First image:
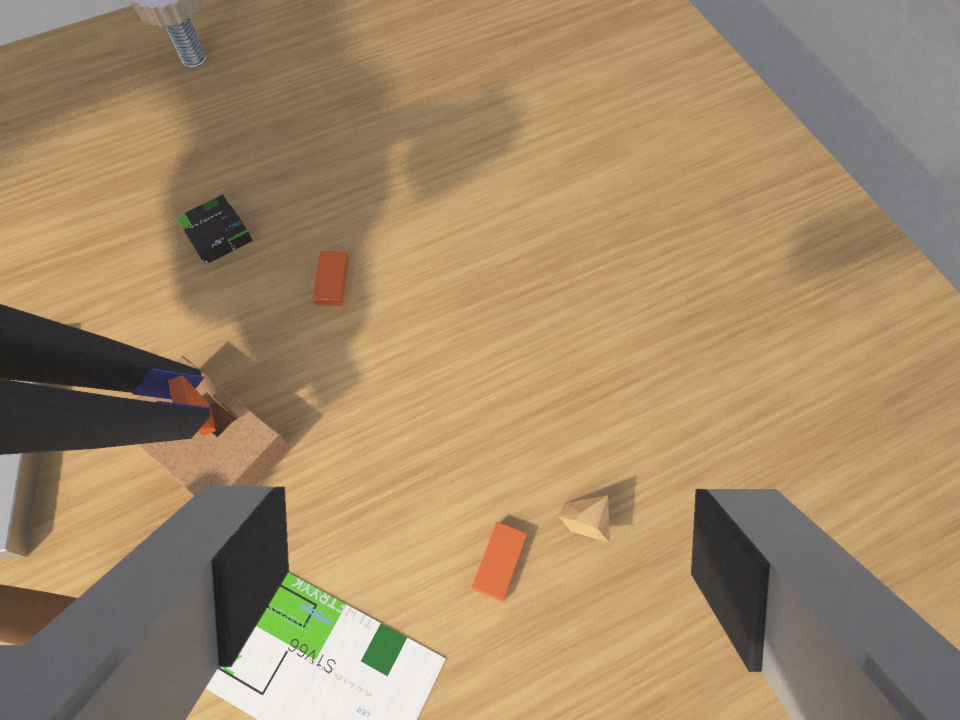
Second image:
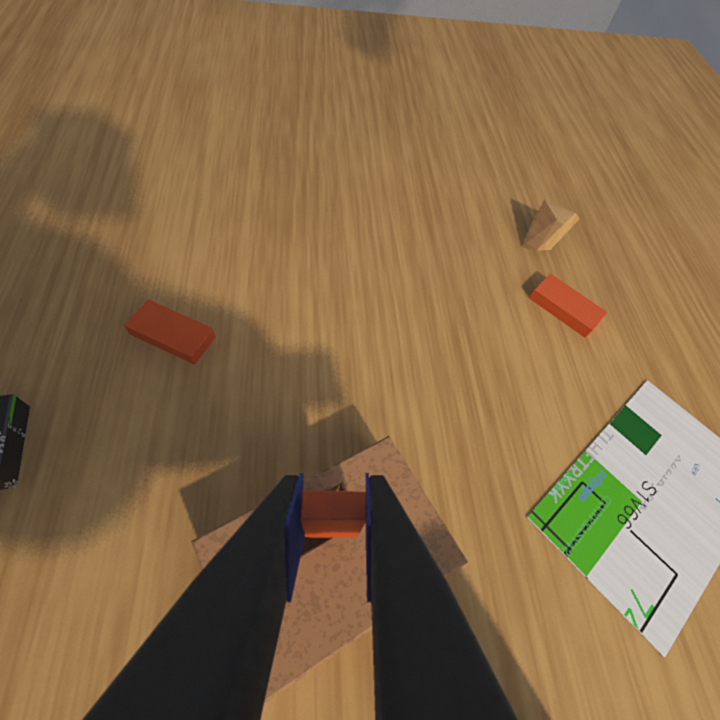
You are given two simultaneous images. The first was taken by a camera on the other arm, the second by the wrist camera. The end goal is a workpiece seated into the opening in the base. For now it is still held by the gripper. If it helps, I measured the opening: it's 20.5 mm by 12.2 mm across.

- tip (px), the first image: [206, 419]
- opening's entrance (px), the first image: [211, 413]
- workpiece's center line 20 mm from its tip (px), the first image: [188, 402]
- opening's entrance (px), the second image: [319, 518]
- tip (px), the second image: [331, 525]
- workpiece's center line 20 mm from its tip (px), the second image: [333, 513]
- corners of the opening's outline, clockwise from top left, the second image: [278, 516], [340, 482], [360, 519], [297, 557]
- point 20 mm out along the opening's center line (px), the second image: [321, 502]
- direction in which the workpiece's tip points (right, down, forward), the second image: [-0.07, 0.48, 0.87]
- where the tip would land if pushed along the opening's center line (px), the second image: [331, 527]
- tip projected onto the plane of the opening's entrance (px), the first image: [208, 421]
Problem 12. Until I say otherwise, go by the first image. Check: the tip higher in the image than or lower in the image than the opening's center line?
lower
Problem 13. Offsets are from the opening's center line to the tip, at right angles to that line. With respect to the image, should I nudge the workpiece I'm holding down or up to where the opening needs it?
up
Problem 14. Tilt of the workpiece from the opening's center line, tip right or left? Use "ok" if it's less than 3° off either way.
ok
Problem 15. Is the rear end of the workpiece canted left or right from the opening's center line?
left
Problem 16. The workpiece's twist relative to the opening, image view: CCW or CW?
CW
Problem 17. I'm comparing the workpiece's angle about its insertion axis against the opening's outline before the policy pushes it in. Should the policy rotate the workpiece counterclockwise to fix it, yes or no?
Yes.
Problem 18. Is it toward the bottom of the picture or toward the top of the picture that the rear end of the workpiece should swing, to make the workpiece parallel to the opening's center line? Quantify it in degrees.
1° down
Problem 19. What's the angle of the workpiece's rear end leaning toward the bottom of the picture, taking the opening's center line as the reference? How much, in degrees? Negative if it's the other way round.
-1
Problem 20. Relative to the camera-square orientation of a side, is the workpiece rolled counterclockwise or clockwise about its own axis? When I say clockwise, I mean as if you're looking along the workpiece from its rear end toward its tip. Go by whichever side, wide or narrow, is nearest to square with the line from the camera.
clockwise
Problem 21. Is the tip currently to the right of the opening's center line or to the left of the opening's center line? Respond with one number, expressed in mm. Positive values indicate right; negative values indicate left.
-1.0
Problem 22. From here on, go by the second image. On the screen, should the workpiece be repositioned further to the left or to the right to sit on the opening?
It should be repositioned further to the left.
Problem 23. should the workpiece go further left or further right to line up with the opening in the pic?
further left
